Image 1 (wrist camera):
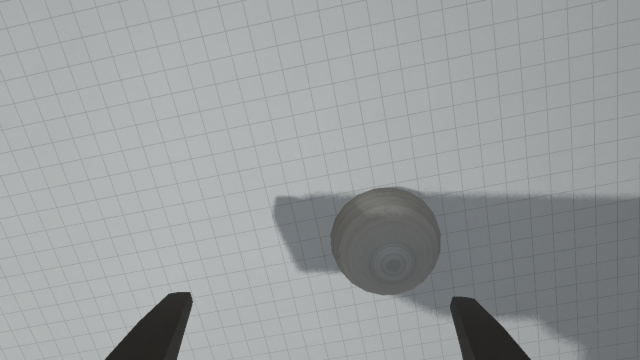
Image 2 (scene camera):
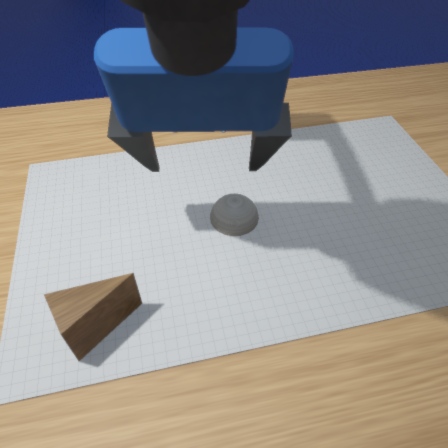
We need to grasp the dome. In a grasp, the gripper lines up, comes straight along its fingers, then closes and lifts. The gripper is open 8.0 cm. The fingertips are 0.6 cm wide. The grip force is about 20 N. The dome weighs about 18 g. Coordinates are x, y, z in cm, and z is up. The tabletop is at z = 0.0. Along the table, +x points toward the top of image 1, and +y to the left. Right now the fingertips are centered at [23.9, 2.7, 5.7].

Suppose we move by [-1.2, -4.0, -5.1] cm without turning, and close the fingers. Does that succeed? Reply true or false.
true
